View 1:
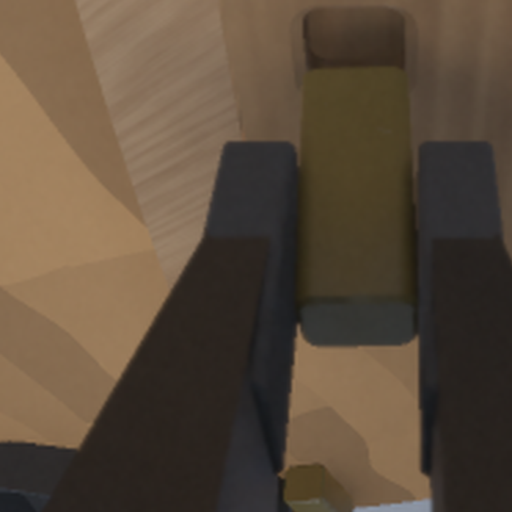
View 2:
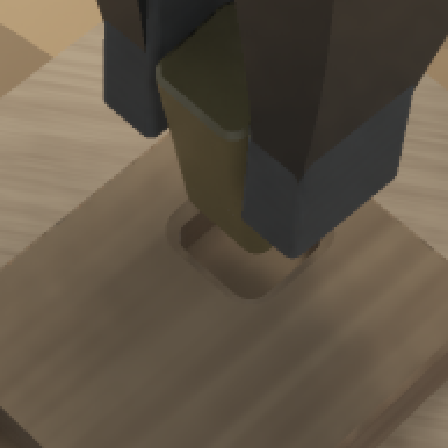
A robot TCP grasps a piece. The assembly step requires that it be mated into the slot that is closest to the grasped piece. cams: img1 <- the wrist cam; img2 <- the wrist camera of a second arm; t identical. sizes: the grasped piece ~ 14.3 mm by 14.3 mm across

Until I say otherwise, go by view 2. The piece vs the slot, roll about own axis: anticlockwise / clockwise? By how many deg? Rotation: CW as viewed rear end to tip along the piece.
0°

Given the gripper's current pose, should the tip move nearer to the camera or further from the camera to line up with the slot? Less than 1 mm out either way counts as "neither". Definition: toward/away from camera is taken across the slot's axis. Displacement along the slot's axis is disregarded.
neither

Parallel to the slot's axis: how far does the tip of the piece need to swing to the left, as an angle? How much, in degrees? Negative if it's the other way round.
5

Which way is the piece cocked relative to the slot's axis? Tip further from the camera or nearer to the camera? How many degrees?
further, 8°
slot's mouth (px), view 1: (354, 56)
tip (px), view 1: (356, 97)
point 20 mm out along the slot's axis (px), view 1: (350, 154)
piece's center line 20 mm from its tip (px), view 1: (357, 222)
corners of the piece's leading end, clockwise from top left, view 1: (307, 68), (402, 66), (402, 123), (314, 125)
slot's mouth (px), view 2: (250, 230)
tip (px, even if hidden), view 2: (257, 191)
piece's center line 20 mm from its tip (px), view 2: (243, 122)
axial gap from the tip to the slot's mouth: 10 mm
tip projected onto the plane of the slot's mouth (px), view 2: (256, 230)
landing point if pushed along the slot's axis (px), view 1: (358, 53)

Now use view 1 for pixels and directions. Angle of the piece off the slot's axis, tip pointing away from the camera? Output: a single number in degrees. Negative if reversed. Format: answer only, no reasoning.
-9

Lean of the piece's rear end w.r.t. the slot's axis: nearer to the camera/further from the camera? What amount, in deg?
further, 9°
